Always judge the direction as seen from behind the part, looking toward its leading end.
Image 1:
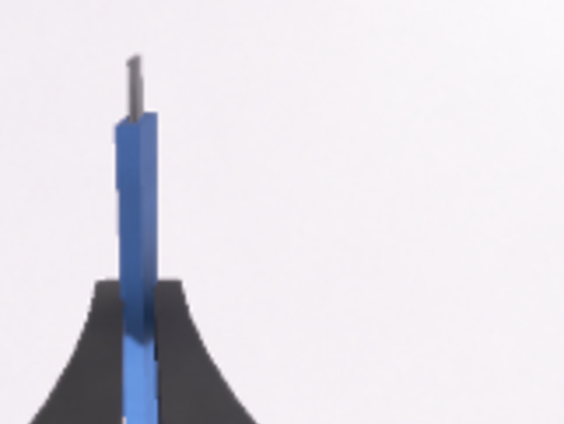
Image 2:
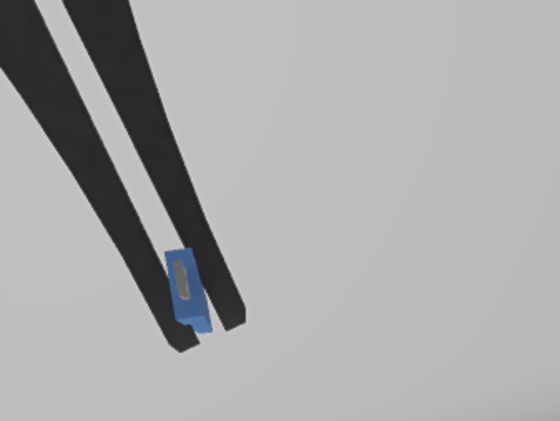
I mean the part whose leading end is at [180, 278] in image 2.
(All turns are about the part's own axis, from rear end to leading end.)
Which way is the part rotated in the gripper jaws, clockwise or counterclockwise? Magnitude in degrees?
Counterclockwise, 16.6°

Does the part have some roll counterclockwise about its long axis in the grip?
Yes
